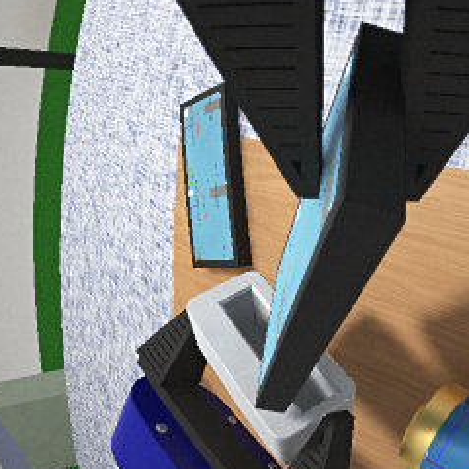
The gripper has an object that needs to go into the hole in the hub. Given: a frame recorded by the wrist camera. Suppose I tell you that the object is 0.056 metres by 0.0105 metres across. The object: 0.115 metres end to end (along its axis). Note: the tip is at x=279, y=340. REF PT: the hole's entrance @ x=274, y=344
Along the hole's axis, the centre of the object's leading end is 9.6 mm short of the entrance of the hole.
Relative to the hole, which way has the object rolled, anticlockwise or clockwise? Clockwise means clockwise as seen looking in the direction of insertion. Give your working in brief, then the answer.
Across its tip, its midline runs from x=266, y=337 to x=291, y=342
Matched to the hole, that would run from x=268, y=345 to x=289, y=334
So it's rolled about 40° clockwise
So: clockwise
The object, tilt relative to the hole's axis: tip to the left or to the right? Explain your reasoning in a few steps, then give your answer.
Tip at x=279, y=340
50 mm back along its center line: x=306, y=272
If it were straight, that would be at x=269, y=245
The difference has a component of 33.4 px to the right
At about 3.43 px/mm, that's 33.4 / 3.43 = 9.7 mm
Its rear end leans asin(9.7 / 50) = 11° that way, so its tip points to the left
So: left
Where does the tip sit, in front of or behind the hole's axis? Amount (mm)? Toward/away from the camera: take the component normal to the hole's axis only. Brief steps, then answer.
Tip at x=279, y=340, hole at x=274, y=344
Gap along the axis ≈ 9.6 mm
Pushed straight in, it lands at x=281, y=353
Its miss has a component of 9.7 px toward the viewer
Scale that way ≈ 2.15 px/mm
Offset = 9.7 / 2.15 = 4.5 mm
So: 4.5 mm in front
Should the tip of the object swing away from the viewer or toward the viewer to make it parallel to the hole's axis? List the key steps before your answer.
Tip at x=279, y=340
50 mm back along its center line: x=306, y=272
If it were straight, that would be at x=269, y=245
The difference has a component of 25.8 px toward the viewer
At about 2.52 px/mm, that's 25.8 / 2.52 = 10.2 mm
Its rear end leans asin(10.2 / 50) = 12° that way, so its tip points away from the viewer
So: toward
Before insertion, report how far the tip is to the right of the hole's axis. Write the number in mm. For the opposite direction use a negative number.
2.1
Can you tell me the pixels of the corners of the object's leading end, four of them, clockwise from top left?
x=277, y=275, x=300, y=280, x=283, y=412, x=256, y=407
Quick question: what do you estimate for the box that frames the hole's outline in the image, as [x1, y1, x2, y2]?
[220, 287, 336, 411]
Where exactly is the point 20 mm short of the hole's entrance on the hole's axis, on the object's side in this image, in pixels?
x=270, y=314
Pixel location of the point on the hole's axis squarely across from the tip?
x=272, y=330
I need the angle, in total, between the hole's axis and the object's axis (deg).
16
